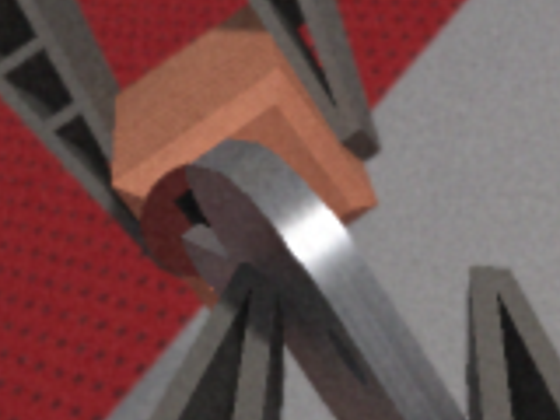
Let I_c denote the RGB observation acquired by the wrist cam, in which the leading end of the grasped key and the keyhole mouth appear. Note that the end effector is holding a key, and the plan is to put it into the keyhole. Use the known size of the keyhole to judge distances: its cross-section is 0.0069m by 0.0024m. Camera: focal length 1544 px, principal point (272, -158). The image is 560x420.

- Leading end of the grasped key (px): (203, 258)
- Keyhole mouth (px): (202, 219)
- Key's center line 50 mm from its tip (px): (390, 353)
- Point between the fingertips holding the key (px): (374, 321)
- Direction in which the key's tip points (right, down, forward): [-0.25, 0.15, 0.96]
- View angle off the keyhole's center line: 23°
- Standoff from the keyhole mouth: 23 mm
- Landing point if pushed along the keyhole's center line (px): (194, 158)

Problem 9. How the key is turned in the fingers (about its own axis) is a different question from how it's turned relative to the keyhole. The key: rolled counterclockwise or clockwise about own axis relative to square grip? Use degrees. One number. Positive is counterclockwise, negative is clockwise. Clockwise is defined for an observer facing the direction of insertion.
+34

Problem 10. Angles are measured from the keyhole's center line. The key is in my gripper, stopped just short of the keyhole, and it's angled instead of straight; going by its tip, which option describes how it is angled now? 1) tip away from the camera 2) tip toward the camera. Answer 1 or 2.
1

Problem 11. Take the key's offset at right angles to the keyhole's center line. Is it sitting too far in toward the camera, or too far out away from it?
Too far in toward the camera

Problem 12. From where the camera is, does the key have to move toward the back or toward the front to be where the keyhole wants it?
back
